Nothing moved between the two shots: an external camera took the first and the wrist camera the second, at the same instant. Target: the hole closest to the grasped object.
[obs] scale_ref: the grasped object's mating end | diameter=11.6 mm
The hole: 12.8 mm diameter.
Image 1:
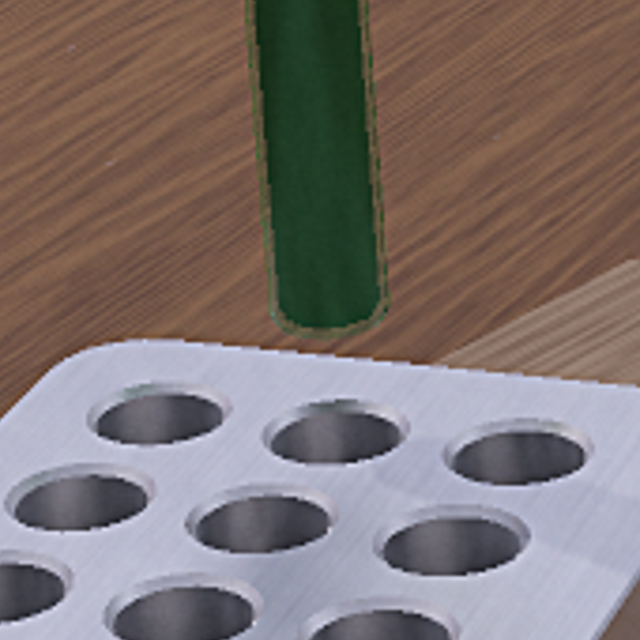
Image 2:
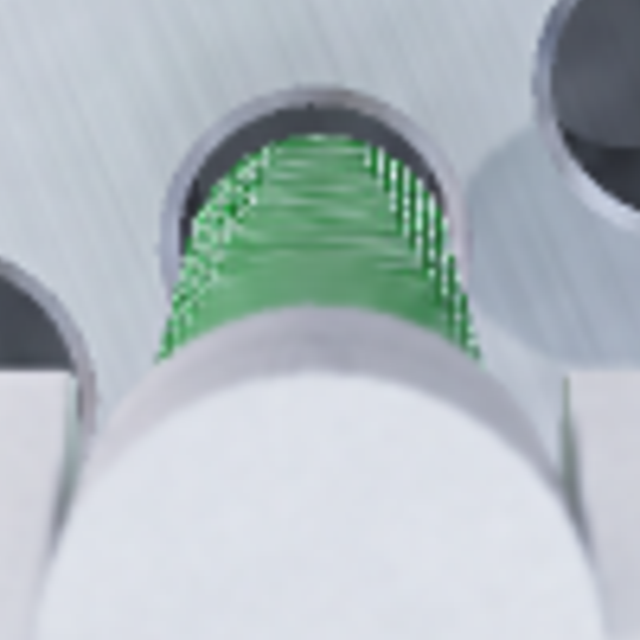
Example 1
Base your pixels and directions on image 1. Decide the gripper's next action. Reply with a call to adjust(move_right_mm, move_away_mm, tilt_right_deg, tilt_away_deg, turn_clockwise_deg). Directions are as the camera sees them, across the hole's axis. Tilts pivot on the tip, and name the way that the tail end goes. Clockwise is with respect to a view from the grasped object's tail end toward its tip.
adjust(-0.4, -0.1, 0, 0, 0)
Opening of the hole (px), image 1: [335, 431]
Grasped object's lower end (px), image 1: [330, 317]
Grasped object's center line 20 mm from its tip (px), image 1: [315, 125]
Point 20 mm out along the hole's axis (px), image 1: [320, 244]
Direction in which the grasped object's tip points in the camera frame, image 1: [0.08, 0.93, 0.36]
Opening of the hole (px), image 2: [315, 244]
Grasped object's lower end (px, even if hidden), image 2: [320, 267]
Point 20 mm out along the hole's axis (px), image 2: [316, 297]
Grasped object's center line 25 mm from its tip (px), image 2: [320, 340]
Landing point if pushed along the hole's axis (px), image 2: [319, 236]
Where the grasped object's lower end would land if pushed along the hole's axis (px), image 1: [339, 431]
